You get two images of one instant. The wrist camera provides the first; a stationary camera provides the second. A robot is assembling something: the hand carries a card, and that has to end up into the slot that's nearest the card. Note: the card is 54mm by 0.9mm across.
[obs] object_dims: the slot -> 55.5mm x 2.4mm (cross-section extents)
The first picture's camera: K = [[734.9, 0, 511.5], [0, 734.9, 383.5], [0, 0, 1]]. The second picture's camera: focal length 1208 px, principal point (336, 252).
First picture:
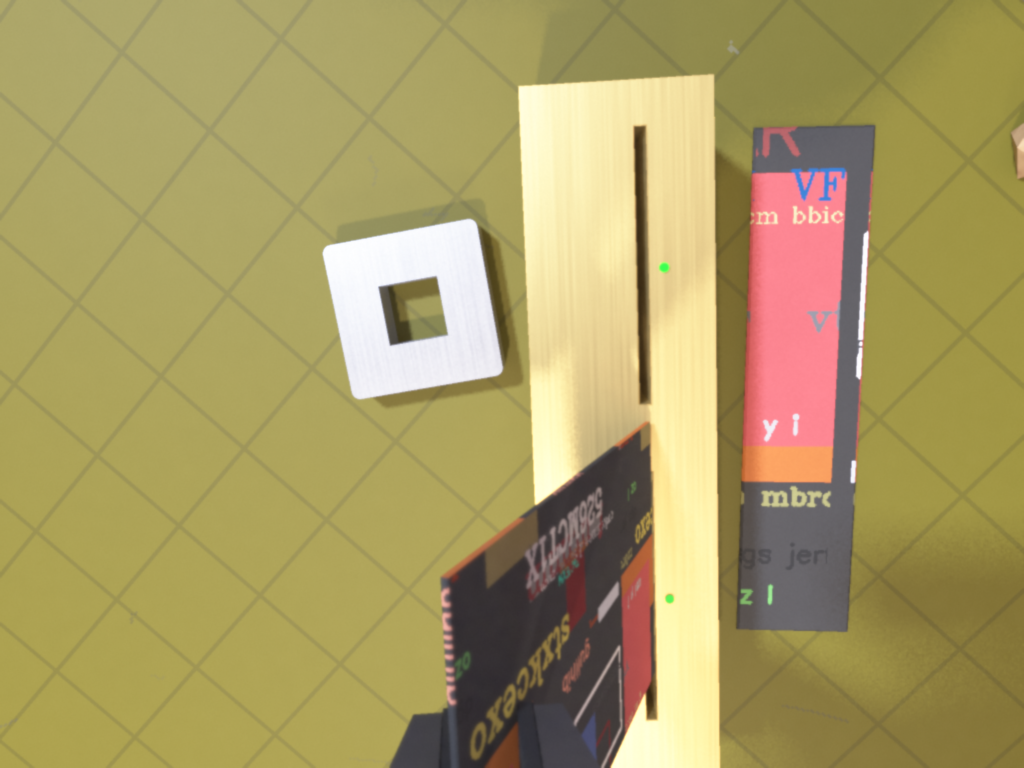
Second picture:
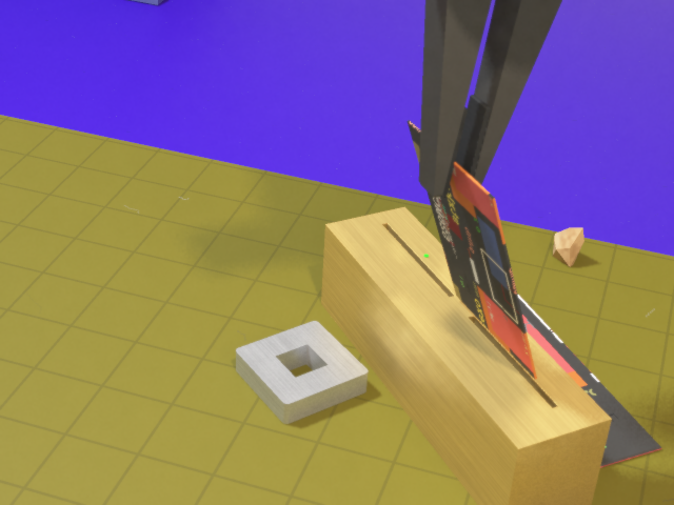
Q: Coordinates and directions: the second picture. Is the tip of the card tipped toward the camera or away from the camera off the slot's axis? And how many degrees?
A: away, 13 degrees
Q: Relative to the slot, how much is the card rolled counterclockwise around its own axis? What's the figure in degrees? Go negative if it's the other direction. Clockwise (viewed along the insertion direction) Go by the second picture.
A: 0
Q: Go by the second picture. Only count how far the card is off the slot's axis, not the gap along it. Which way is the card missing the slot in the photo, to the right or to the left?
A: It's missing it to the left.
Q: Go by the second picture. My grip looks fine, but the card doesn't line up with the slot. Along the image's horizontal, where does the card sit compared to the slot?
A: To the left of it.
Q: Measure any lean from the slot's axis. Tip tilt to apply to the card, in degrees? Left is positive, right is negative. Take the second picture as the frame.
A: +16°
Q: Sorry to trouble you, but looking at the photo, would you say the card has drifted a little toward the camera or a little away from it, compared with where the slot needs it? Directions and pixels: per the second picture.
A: away
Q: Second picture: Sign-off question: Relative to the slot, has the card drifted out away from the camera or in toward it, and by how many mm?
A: Out away from the camera, 9 mm
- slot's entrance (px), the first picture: (649, 598)
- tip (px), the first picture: (650, 549)
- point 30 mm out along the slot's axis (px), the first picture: (670, 671)
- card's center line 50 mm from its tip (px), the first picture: (572, 663)
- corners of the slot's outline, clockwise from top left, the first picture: (641, 472), (652, 472), (657, 720), (646, 720)
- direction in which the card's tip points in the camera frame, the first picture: [0.40, -0.13, 0.91]
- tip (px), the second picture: (494, 335)
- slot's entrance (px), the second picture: (511, 359)
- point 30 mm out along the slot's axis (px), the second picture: (522, 292)
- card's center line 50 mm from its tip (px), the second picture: (469, 237)
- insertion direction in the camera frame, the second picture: [-0.05, 0.83, 0.56]
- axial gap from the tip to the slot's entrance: 2 mm
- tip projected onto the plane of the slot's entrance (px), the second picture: (494, 340)
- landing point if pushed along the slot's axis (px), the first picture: (649, 545)
